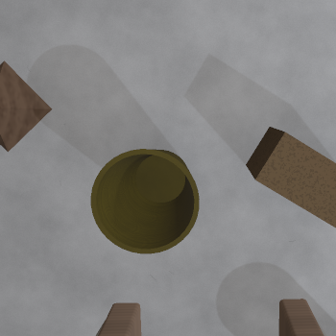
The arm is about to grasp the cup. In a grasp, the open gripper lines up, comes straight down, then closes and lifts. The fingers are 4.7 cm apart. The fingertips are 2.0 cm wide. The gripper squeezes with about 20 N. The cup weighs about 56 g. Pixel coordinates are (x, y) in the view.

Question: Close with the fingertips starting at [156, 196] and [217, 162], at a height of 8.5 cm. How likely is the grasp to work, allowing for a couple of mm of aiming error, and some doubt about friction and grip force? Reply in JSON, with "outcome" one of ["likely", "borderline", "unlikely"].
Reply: {"outcome": "borderline"}
